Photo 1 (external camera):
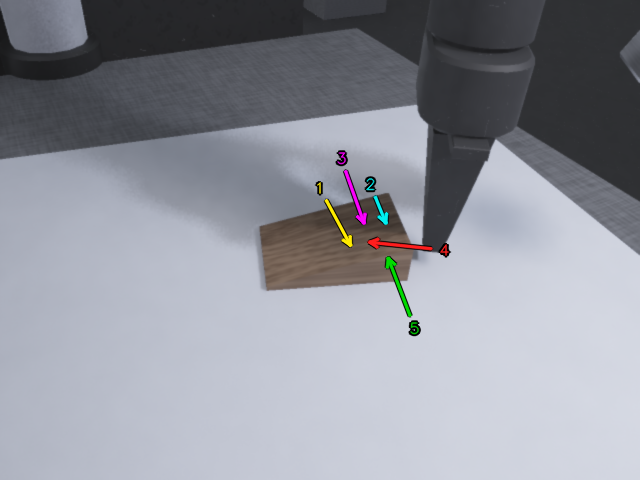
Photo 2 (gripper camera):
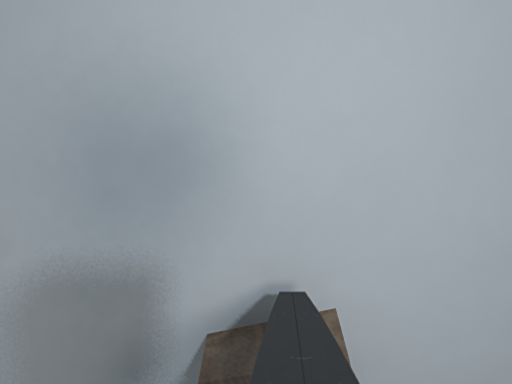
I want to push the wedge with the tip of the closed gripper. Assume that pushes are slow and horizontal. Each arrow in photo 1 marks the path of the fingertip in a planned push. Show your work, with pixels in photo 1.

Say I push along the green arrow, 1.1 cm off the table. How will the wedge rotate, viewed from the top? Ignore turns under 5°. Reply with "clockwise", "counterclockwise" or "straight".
Center of mass: [348, 242]
Path: [409, 315] to [388, 258]
Looking along the push, its line passes 2.0 cm right of the center of mass.
Pushing on the right turns it counterclockwise.
Answer: counterclockwise
